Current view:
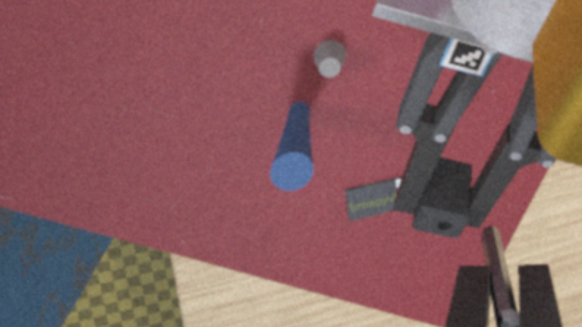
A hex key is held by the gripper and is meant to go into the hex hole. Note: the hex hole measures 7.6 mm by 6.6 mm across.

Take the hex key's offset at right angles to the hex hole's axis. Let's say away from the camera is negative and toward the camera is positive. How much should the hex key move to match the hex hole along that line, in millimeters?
-60.9 mm
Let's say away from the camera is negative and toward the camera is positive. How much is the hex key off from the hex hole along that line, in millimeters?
+60.9 mm
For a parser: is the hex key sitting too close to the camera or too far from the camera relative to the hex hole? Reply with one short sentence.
It is too close to the camera.
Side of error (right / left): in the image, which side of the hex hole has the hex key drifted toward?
Right
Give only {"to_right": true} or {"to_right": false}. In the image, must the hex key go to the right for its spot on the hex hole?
{"to_right": false}
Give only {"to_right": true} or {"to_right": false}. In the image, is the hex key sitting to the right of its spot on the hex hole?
{"to_right": true}
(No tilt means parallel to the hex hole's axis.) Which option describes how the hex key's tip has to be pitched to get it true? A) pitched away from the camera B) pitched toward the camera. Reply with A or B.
B
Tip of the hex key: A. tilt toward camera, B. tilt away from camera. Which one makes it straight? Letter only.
A
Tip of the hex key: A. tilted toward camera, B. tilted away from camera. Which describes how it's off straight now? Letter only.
B
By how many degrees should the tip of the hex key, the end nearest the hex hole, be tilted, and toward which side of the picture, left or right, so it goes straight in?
6° to the right
